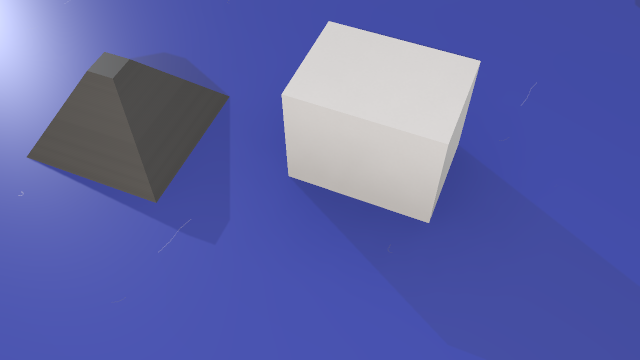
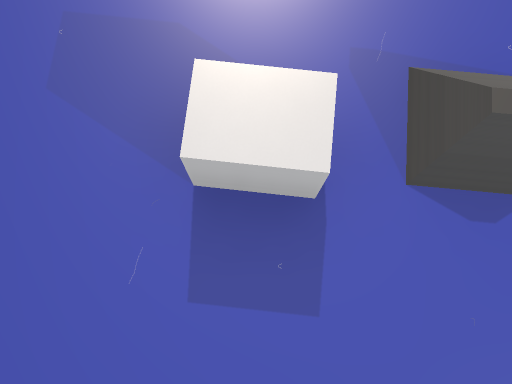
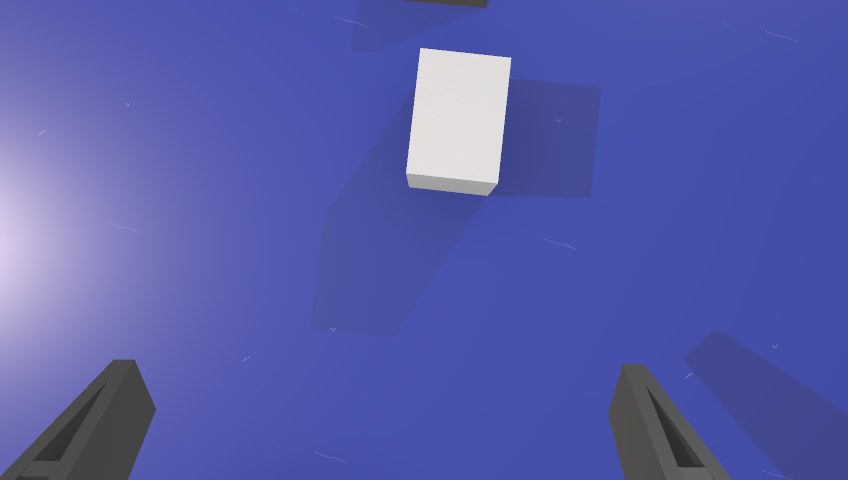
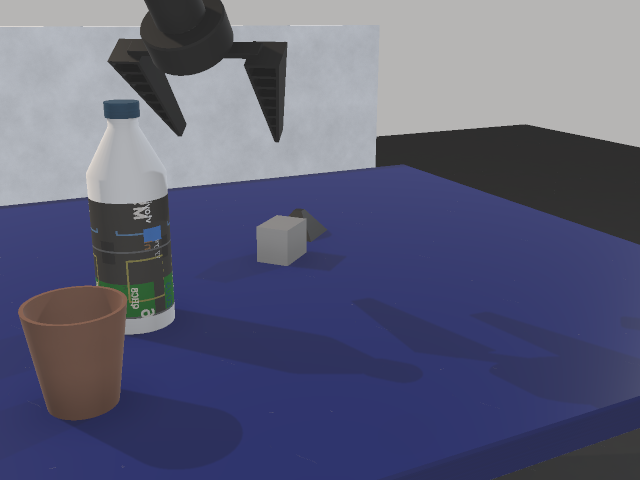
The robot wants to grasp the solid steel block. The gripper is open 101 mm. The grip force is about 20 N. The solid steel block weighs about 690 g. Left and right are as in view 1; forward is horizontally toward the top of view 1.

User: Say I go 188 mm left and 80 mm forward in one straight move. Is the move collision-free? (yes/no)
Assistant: yes
